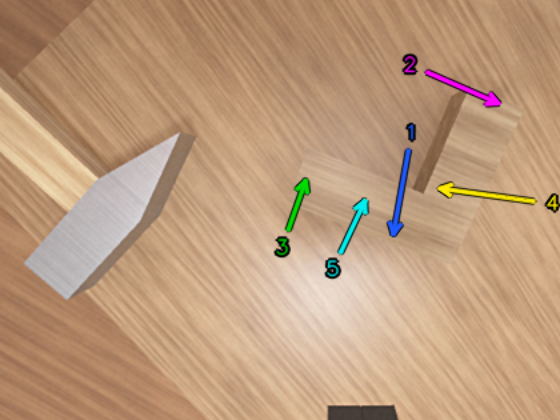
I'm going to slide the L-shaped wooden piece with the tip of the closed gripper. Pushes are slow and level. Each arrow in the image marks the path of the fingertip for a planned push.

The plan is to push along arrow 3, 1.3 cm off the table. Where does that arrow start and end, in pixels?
From [288, 229] to [305, 180]

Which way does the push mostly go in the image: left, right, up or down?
up

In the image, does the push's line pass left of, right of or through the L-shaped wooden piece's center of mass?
Left of it

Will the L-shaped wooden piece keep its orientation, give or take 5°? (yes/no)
no
